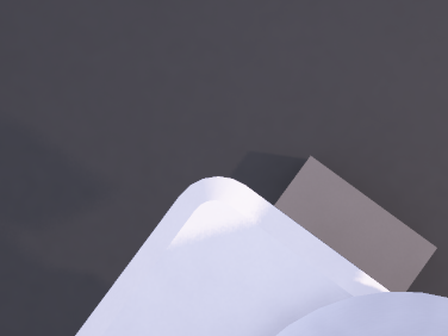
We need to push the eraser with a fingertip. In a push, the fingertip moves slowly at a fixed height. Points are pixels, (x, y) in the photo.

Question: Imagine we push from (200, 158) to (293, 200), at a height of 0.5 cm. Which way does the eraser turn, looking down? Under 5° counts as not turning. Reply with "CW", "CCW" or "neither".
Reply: neither
